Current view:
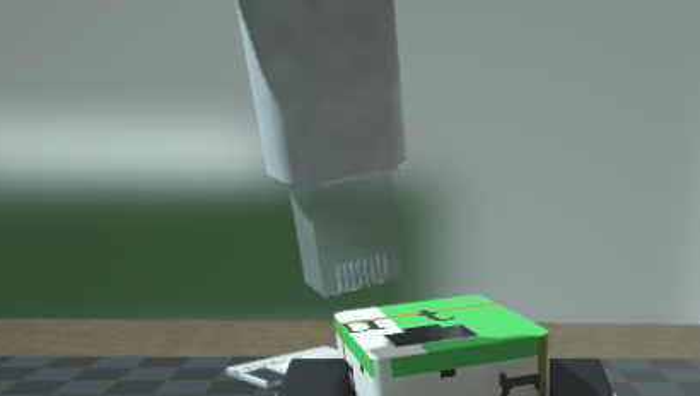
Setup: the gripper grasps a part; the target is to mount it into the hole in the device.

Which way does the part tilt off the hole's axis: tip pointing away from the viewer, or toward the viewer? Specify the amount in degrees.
away, 11 degrees
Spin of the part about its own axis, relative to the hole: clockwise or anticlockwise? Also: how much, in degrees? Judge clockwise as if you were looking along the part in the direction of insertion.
anticlockwise, 13 degrees
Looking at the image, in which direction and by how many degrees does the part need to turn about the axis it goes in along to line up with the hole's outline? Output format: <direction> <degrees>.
clockwise 13
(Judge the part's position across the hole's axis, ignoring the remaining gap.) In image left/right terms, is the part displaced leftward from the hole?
Yes
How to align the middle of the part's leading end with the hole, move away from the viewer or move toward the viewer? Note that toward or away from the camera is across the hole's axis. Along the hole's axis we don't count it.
away
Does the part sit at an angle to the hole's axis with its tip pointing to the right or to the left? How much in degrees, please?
right, 1 degree
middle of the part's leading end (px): [353, 280]
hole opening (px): [430, 335]
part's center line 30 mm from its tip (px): [321, 41]
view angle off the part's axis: 69 degrees
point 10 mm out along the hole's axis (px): [426, 267]
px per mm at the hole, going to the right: 6.7
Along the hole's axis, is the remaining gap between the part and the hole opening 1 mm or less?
no
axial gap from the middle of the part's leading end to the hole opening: 10 mm
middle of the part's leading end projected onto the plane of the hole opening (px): [360, 346]
